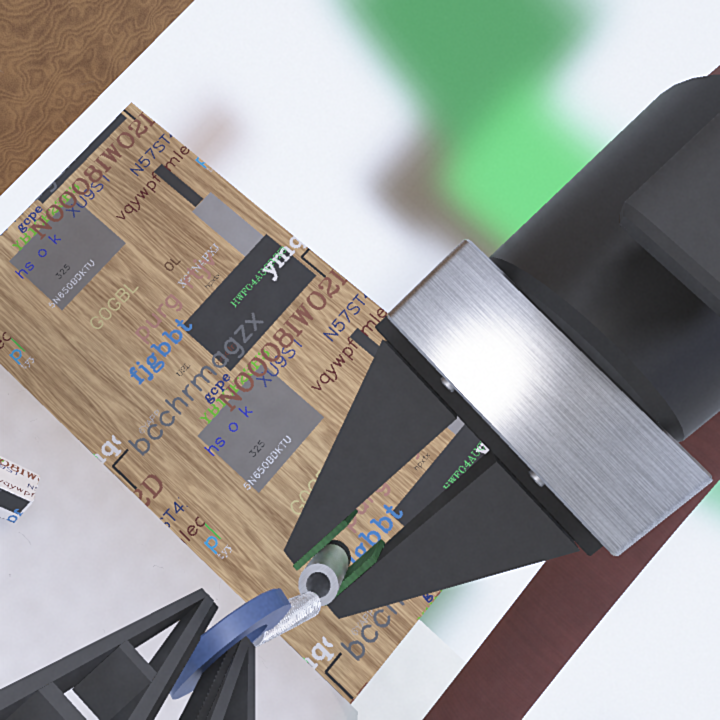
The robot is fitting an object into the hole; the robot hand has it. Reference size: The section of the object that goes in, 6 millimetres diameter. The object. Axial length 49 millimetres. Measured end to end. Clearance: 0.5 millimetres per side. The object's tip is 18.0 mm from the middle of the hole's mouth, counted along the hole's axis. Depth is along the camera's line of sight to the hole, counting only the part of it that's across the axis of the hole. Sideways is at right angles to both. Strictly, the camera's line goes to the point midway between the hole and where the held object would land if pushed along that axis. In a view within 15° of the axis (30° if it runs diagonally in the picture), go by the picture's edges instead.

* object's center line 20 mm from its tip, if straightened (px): (289, 640)
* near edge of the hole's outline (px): (324, 573)
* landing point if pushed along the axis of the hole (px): (323, 580)
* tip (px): (310, 604)

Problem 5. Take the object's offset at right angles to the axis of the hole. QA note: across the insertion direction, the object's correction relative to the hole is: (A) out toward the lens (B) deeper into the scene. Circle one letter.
B
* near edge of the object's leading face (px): (316, 593)
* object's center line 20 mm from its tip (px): (274, 620)
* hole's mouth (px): (318, 584)
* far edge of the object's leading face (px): (303, 614)
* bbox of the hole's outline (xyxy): [306, 571, 330, 597]
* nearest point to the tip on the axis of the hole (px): (304, 609)
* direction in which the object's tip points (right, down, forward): [0.28, 0.29, 0.91]

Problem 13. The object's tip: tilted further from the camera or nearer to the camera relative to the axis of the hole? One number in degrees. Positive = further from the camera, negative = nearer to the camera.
4

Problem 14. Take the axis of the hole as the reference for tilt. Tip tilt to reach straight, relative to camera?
4° toward the camera.

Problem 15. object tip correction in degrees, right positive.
-14
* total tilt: 14°
